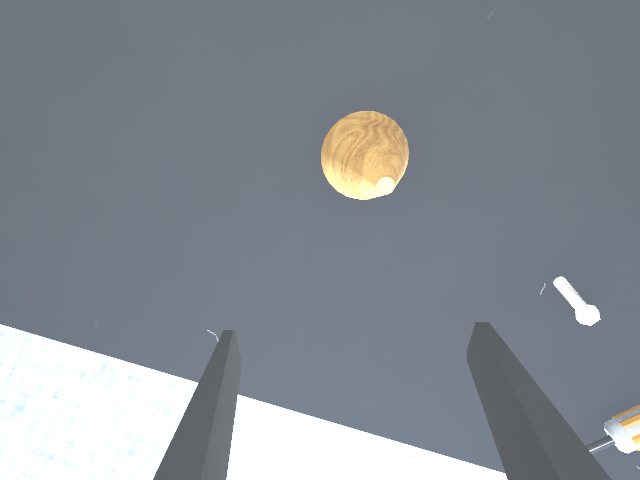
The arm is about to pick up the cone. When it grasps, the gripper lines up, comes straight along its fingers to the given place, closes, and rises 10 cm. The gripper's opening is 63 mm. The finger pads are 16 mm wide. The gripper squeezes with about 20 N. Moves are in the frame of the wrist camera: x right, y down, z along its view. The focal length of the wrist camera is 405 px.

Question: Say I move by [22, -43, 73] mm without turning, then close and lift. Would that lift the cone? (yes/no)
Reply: no

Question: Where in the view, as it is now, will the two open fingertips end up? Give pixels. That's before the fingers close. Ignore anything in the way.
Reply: [320, 207] and [459, 203]

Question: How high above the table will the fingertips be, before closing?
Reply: 65 mm

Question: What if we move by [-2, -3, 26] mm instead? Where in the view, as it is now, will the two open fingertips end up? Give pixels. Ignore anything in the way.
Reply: [247, 315] and [435, 309]

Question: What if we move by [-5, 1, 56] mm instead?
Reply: [254, 311] and [407, 306]
